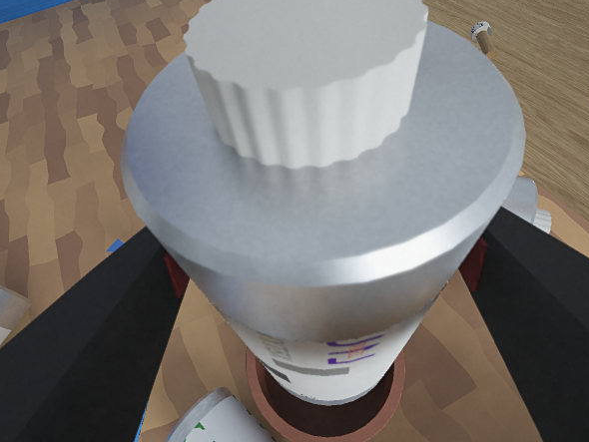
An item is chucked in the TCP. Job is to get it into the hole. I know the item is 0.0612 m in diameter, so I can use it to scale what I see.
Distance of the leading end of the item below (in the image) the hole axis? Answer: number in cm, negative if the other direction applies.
-0.98
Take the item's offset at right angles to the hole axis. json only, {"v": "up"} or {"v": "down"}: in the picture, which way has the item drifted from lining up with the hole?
{"v": "up"}
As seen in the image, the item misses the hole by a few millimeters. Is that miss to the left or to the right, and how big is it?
To the right, 1.5 mm
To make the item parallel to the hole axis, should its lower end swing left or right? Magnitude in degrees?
Left, 1°
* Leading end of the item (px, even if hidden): [324, 329]
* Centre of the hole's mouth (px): [322, 354]
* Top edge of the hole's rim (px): [318, 288]
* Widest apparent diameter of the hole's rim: 150 px
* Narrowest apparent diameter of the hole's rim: 137 px
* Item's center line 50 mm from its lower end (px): [321, 289]
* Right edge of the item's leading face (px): [387, 327]
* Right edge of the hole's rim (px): [392, 352]
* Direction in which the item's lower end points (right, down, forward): [0.13, 0.58, 0.80]
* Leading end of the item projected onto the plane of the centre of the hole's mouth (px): [324, 331]
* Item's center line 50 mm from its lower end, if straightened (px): [323, 289]
